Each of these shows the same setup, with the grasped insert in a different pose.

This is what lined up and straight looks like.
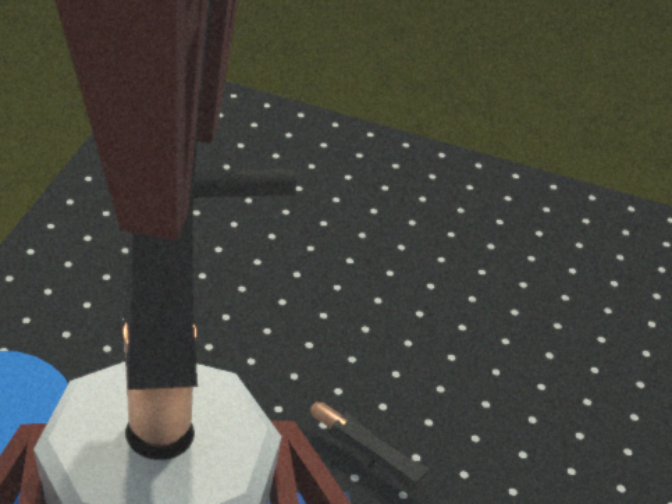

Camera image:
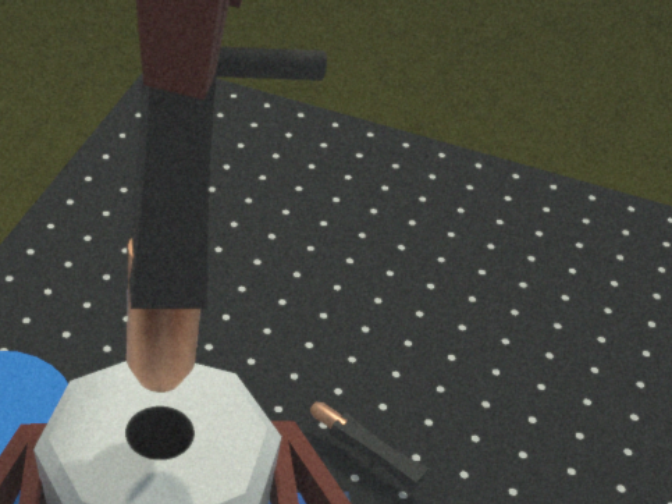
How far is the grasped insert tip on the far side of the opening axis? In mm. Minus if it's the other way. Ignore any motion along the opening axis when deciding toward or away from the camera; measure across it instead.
0.0

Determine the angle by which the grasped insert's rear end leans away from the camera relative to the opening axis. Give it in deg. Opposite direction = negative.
5
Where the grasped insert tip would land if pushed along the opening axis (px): [159, 432]

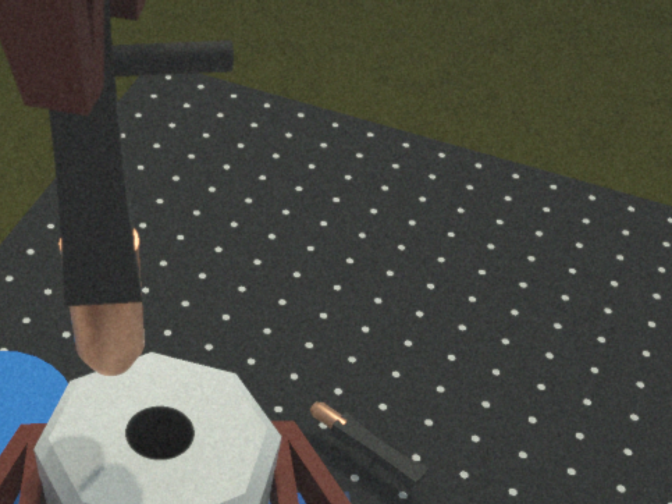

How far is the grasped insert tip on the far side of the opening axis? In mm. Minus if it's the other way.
1.9

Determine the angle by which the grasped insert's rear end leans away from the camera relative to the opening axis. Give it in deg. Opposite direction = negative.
-2
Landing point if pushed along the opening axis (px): [115, 419]

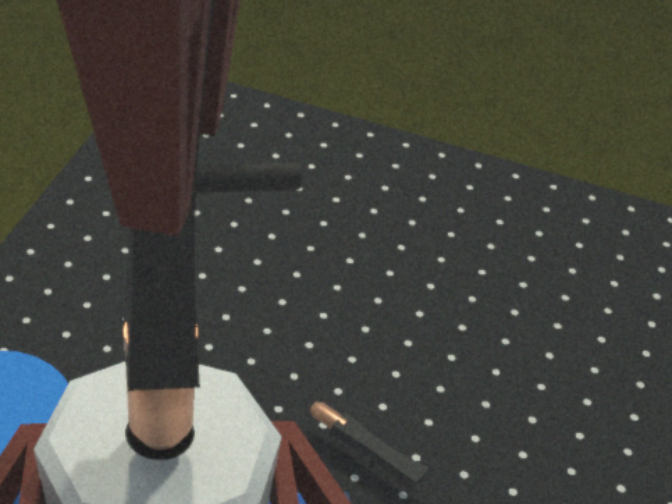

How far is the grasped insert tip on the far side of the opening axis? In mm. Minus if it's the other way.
-1.5

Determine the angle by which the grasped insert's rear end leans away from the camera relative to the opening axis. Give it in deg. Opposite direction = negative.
0
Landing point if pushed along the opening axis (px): [160, 443]
